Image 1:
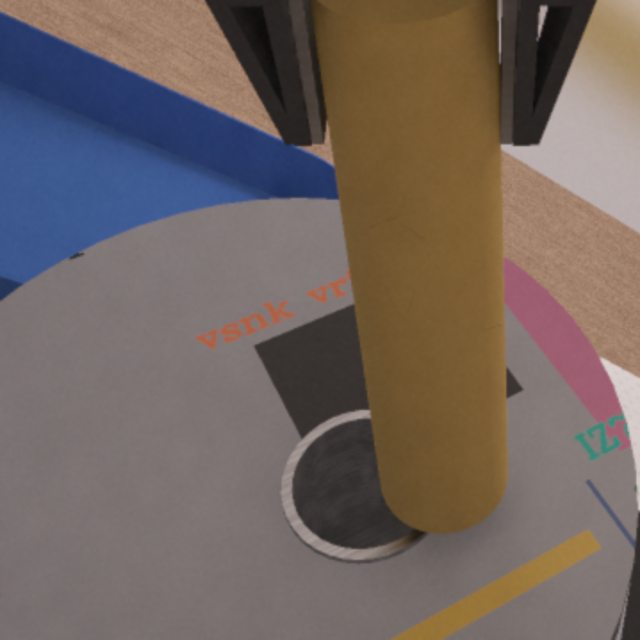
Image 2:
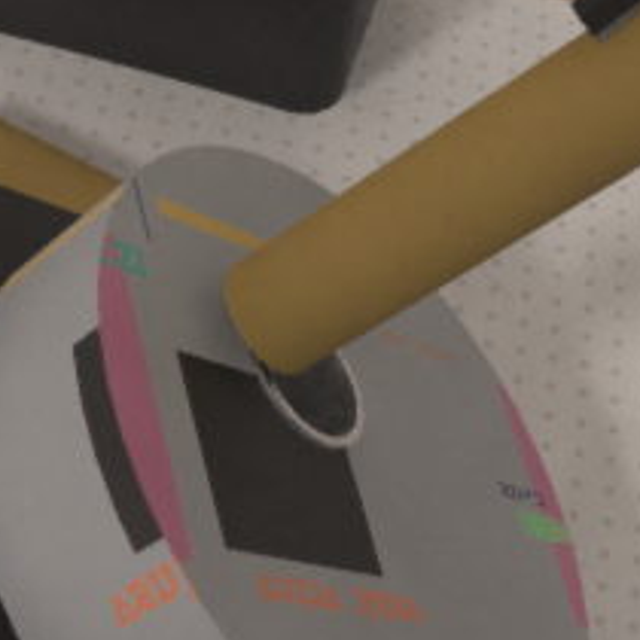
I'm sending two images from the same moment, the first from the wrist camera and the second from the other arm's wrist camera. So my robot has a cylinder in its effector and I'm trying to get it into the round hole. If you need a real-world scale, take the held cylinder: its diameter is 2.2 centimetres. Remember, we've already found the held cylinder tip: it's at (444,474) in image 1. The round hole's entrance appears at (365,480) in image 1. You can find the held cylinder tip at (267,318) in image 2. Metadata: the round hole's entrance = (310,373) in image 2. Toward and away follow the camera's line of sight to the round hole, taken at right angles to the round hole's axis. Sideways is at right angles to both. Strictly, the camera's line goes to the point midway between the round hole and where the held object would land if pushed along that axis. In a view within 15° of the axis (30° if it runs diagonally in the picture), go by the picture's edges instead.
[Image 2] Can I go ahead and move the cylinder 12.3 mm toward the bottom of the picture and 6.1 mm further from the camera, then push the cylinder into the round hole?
Yes. It's already straight, so go ahead.
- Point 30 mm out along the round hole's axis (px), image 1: (353,370)
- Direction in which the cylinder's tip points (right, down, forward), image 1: [0.03, 0.80, 0.61]
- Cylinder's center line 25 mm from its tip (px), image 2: (378,248)
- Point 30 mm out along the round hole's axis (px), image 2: (440,289)
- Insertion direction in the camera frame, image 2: [-0.67, 0.44, 0.60]
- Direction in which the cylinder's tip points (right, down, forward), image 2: [-0.69, 0.42, 0.59]
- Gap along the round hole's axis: 2.3 mm
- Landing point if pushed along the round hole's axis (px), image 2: (257,325)
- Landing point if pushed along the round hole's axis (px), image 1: (444,481)
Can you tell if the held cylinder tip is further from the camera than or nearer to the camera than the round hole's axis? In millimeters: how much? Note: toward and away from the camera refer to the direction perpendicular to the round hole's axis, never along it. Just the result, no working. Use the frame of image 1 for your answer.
1.9 mm nearer
